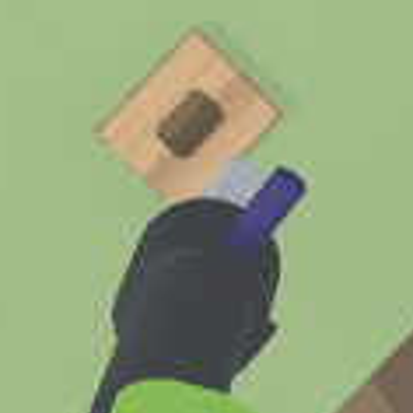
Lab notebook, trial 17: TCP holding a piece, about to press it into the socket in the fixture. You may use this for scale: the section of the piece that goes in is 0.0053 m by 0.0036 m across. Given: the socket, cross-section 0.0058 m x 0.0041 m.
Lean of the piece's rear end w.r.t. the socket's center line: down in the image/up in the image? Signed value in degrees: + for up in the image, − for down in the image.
-15

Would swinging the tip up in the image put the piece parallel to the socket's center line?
no

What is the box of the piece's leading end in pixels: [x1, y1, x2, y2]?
[199, 151, 271, 222]

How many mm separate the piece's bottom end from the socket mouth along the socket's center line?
Unclear from nearly end-on: probably 13 to 39 mm. A side view would settle it.

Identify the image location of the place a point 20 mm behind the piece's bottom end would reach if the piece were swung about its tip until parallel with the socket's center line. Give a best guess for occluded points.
[267, 223]

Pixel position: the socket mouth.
[190, 123]

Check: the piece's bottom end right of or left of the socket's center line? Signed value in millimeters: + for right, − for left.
1

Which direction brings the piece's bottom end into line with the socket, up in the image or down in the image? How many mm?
3 mm up

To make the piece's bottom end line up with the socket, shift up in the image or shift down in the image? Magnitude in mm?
3 mm up

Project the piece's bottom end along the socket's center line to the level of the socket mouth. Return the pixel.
[206, 155]

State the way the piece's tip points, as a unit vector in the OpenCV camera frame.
[0.15, -0.40, 0.90]

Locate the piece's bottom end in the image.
[235, 187]

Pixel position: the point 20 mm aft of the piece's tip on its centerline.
[199, 289]

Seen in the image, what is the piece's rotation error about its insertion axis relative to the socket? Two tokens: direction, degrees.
anticlockwise 9
